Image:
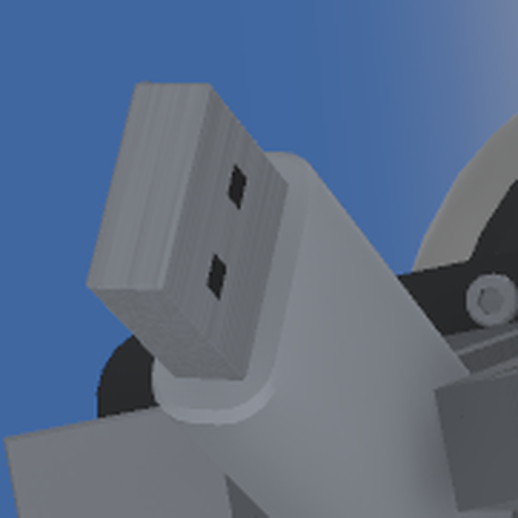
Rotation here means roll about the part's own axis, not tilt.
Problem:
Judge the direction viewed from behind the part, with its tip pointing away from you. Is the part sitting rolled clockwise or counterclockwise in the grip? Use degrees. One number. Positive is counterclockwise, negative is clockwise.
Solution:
14
